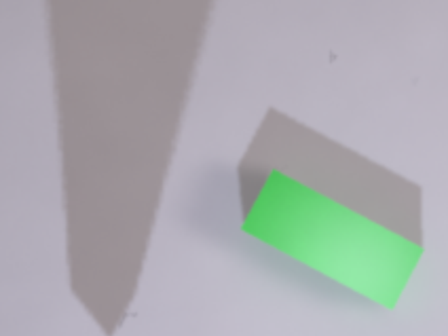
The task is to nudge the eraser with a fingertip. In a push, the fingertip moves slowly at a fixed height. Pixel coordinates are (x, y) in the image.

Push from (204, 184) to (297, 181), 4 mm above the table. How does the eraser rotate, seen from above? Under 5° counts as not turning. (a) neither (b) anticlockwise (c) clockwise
c
